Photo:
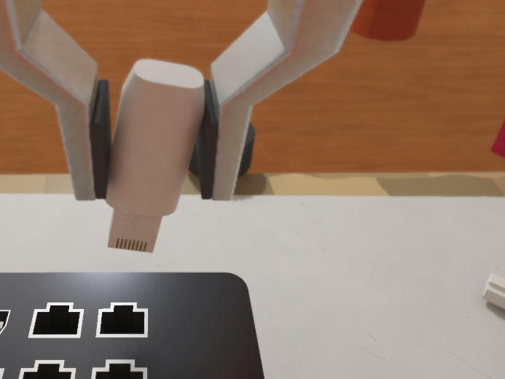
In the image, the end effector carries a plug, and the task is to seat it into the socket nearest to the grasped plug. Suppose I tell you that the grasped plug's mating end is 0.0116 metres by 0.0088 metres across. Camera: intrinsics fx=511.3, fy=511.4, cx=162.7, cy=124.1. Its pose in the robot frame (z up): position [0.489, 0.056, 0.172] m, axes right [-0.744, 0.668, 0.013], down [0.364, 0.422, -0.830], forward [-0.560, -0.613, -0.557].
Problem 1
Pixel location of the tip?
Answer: (130, 241)
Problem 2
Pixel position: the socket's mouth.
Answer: (122, 322)
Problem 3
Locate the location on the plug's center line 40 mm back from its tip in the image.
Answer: (160, 112)
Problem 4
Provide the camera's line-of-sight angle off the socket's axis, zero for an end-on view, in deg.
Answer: 35 degrees
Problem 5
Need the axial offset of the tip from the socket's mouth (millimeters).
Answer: 27.7 mm
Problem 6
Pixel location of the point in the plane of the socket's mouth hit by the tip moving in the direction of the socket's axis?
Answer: (132, 308)
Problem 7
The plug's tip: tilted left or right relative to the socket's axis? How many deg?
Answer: Left, 11 degrees
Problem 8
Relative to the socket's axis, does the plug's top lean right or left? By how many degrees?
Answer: Right, 11 degrees
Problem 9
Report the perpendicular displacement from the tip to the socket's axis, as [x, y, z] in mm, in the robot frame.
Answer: [5.0, 1.7, 0.0]
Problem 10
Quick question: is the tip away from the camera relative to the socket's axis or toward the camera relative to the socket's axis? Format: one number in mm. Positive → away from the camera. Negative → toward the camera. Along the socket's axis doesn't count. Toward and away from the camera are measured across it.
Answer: 4.4
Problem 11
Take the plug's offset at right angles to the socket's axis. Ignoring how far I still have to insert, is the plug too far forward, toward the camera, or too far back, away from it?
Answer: It's too far back.
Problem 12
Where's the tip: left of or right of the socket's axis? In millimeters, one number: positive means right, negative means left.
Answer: 3.0
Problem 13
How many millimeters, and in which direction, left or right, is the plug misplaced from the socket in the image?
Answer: 3.0 mm, right
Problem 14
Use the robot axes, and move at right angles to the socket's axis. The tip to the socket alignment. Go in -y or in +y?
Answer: +y
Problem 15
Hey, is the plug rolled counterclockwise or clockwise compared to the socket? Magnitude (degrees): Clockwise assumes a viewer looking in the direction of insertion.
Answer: 0 degrees
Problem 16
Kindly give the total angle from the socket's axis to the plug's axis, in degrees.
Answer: 11 degrees
